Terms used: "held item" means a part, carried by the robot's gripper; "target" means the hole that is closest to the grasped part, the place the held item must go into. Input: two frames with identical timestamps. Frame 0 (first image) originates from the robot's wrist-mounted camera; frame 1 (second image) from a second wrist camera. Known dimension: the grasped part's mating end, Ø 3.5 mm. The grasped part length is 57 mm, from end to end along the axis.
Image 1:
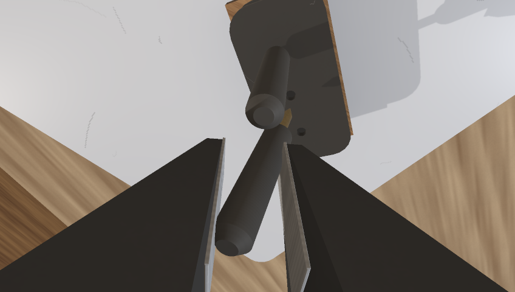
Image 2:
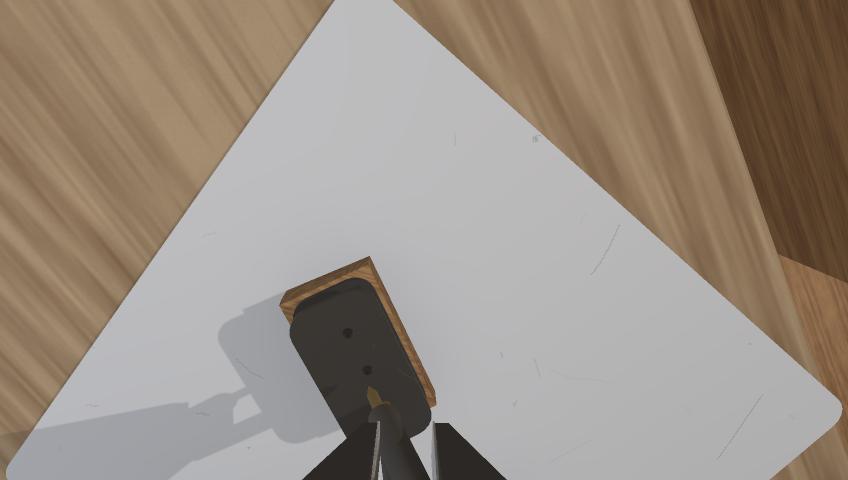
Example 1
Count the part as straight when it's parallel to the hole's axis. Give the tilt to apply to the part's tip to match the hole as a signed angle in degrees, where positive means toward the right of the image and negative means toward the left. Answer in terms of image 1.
-9°

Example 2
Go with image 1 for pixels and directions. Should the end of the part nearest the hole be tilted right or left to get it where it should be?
left
